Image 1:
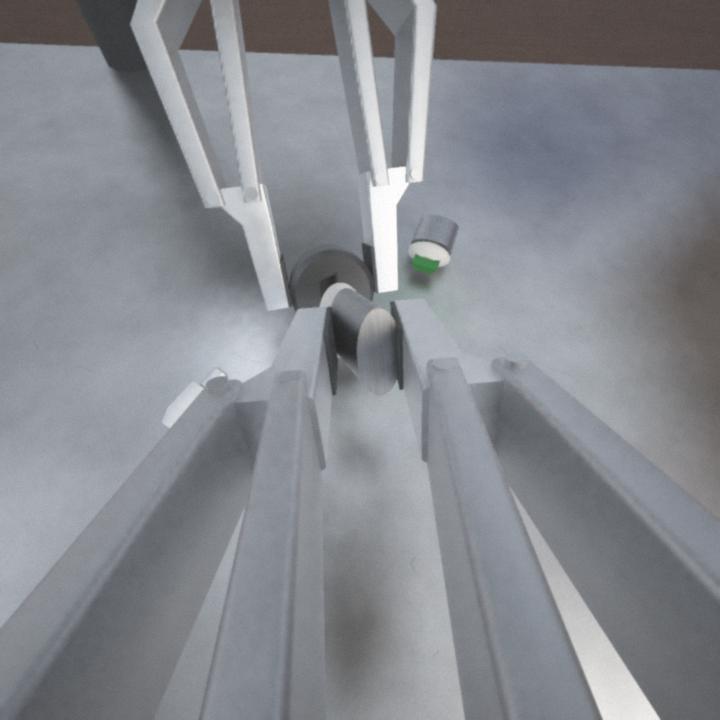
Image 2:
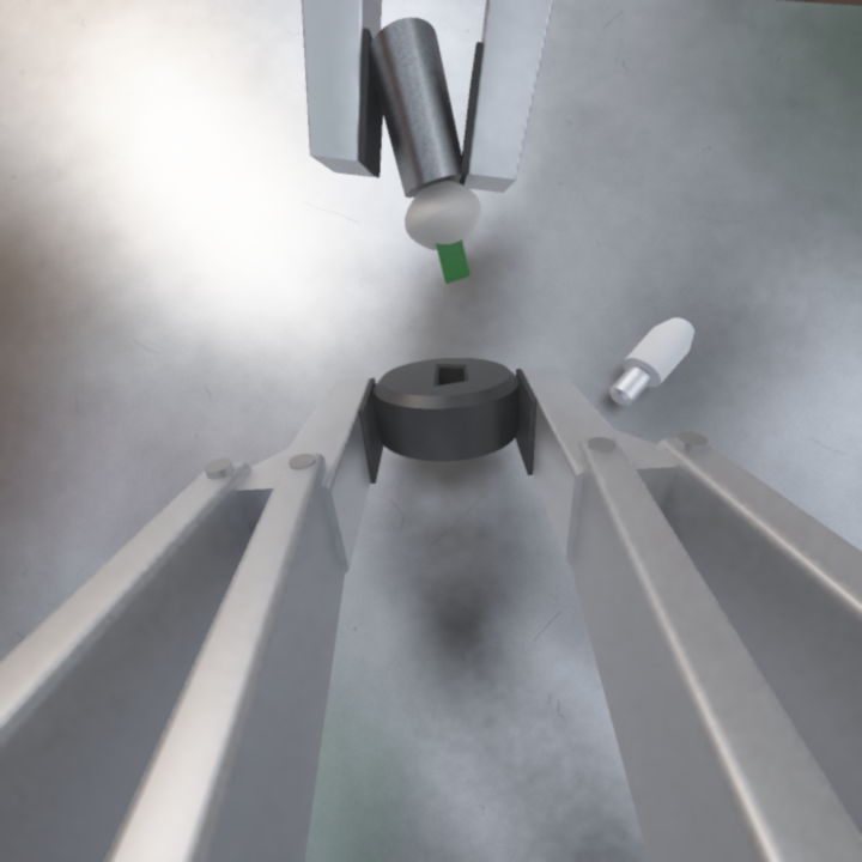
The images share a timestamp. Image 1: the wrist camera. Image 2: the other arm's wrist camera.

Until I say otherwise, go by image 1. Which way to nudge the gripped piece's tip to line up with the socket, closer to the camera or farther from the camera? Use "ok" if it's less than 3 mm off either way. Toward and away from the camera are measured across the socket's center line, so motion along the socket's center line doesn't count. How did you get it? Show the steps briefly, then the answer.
Image 1: tip at (331, 311), socket at (330, 296)
Image 2: tip at (456, 277), socket at (451, 373)
Let g be the gap along the axis, d the offset away from image 1's camera, and s the offset to the right in image 1
s ≈ -2.0 mm
In image 1 it looks 5.6 mm out along the axis: 0.32 g + 0.95 d + 0.02 s = 5.6
In image 2 it looks 22.9 mm out along the axis: 0.96 g + 0.28 d - 0.07 s = 22.9
Solving: g = 24.4 mm, d = -2.3 mm
Answer: ok
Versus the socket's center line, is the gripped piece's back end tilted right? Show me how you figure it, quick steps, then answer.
Tip at (331, 311)
30 mm back along its center line: (361, 338)
If it were straight, that would be at (343, 343)
The difference has a component of 18.8 px right
At about 3.12 px/mm, that's 18.8 / 3.12 = 6.0 mm
Its back end leans asin(6.0 / 30) = 12° that way, so its tip points left
Answer: Yes
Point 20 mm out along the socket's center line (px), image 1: (336, 311)
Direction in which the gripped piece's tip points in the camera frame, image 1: [-0.39, -0.40, 0.83]
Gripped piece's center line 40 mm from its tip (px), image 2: (408, 76)
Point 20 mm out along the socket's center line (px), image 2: (447, 296)
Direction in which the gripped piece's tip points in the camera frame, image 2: [0.27, 0.87, 0.41]
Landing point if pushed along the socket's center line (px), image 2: (460, 374)
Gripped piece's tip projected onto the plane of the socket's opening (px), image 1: (324, 293)
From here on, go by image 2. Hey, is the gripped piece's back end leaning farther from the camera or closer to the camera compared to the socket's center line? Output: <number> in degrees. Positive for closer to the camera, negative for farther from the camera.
1
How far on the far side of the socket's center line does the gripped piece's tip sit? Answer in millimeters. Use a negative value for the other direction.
-1.7
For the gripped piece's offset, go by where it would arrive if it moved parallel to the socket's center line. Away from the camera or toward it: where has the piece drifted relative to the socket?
Toward it
